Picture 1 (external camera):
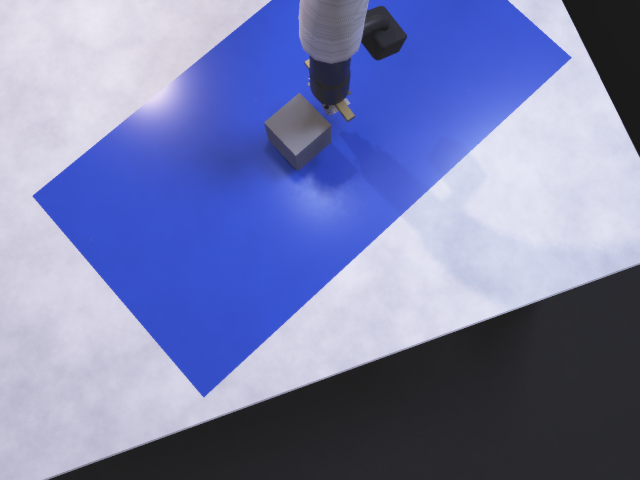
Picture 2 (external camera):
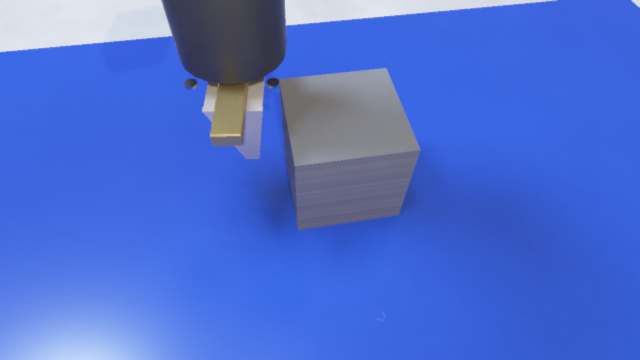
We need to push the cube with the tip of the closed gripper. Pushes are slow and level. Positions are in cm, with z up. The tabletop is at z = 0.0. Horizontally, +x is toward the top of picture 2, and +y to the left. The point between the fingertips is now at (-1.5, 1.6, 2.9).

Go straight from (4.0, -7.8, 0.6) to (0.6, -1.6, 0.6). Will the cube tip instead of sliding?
No.
